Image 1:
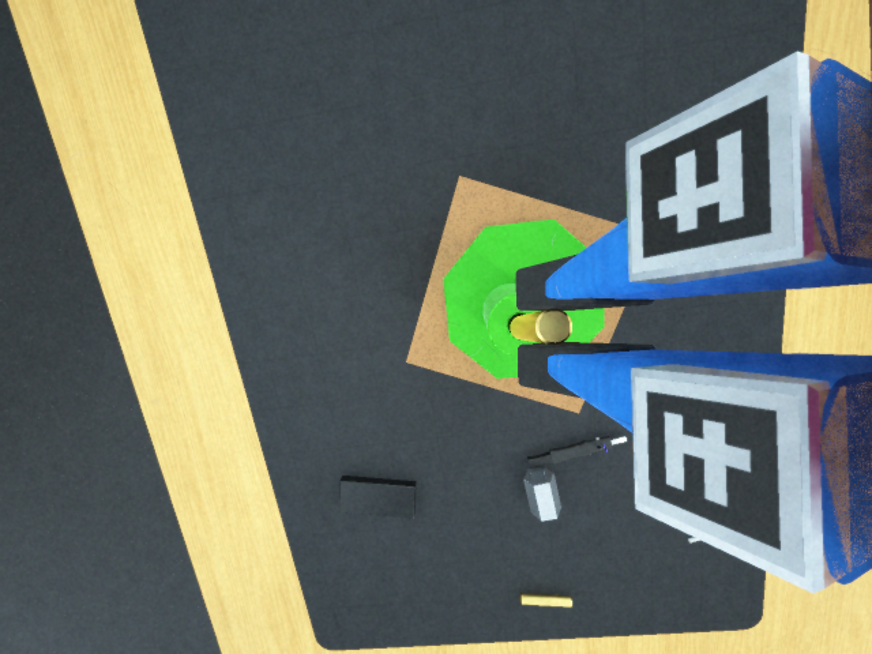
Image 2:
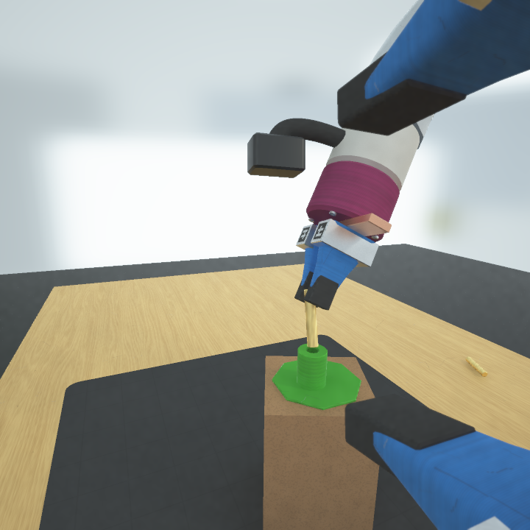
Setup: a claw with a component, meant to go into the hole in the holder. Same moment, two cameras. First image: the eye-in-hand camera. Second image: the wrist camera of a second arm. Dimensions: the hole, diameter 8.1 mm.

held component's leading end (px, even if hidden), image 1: (521, 327)
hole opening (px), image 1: (520, 325)
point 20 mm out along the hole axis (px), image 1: (532, 342)
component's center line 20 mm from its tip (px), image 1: (534, 327)
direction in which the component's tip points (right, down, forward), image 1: [0.06, 0.01, 1.00]
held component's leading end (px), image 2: (312, 346)
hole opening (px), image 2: (312, 349)
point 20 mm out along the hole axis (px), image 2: (313, 323)
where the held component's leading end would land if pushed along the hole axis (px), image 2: (312, 349)
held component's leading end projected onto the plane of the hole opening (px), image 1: (520, 325)

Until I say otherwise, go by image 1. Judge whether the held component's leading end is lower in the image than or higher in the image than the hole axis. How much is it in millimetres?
0.0 mm

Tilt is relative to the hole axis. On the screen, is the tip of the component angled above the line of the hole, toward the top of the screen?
No
